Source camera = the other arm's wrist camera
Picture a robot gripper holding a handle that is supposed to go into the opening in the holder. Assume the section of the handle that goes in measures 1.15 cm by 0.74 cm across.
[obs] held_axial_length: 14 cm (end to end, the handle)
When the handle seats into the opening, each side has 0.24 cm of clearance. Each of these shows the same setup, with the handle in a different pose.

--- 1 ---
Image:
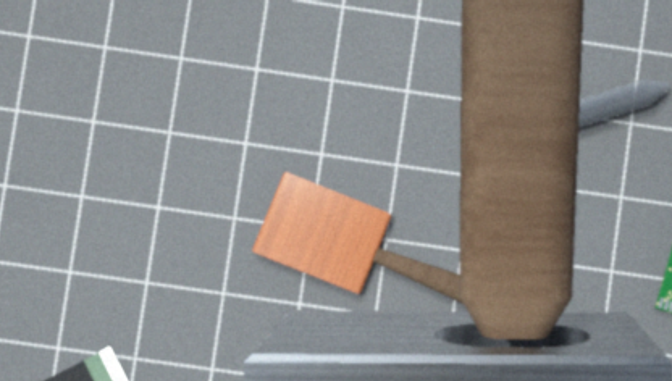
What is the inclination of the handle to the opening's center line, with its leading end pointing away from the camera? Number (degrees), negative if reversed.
0
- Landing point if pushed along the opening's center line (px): (514, 338)

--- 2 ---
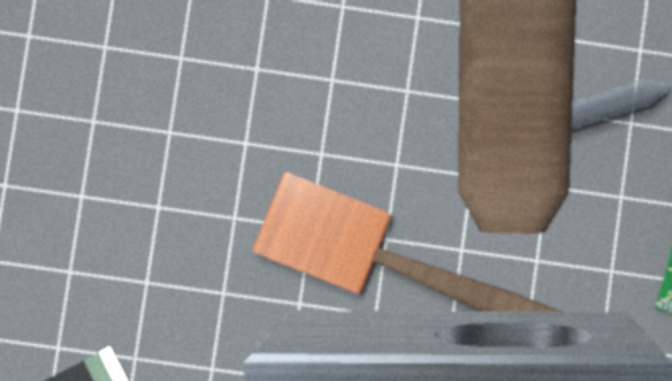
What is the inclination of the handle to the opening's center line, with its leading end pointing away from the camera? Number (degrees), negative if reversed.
0
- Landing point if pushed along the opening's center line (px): (510, 330)

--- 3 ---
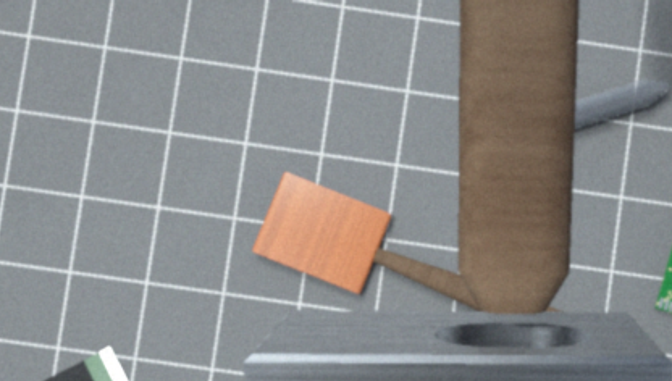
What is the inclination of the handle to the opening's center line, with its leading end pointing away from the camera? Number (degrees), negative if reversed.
0
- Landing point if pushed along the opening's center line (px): (512, 334)

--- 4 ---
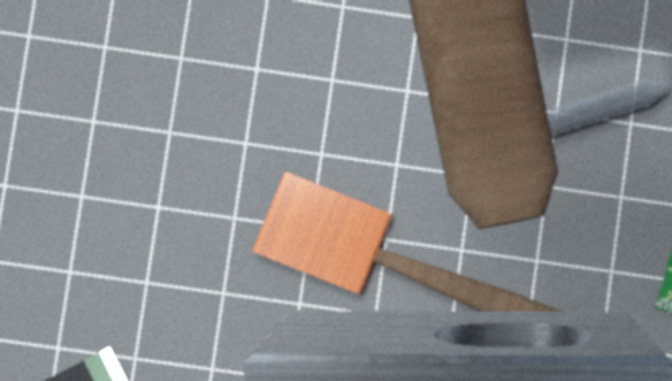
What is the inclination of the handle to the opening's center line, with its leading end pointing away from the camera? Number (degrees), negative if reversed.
-9
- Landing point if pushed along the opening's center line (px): (509, 334)
